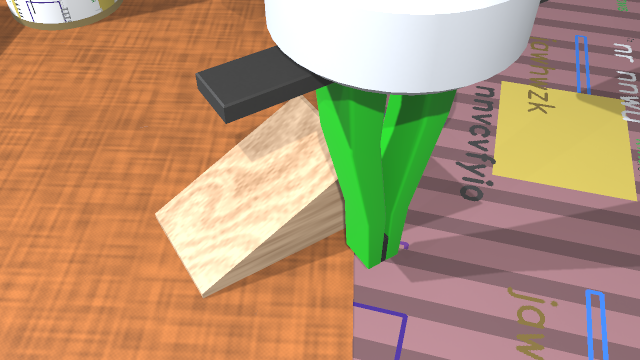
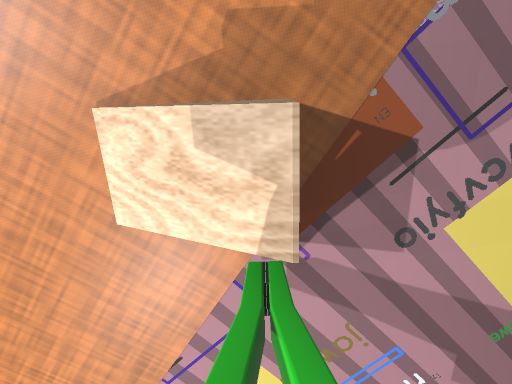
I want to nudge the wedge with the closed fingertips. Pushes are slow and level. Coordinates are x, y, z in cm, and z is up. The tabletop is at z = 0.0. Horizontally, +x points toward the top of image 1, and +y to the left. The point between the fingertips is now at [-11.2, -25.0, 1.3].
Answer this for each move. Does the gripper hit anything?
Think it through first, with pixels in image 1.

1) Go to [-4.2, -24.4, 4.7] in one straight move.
Path of the gripper's tip: [371, 247] to [352, 78]
Height above the table: 1.3 cm to 4.7 cm
After 2.1 cm, a finger hits the wedge at [362, 157].
Answer: Yes.
